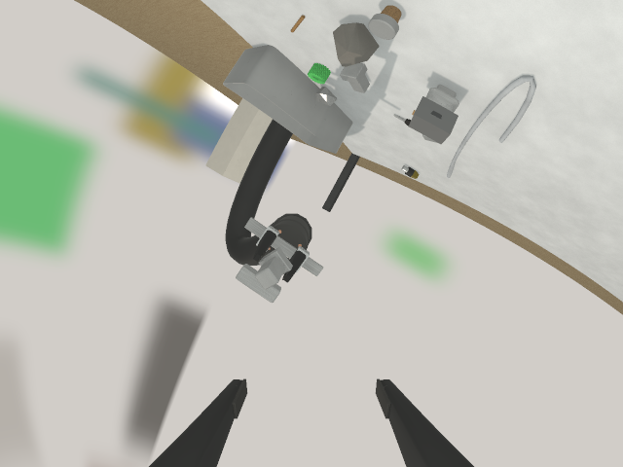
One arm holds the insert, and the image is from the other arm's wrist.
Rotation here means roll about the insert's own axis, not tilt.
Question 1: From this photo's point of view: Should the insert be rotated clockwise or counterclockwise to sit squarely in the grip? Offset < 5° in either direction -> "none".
counterclockwise
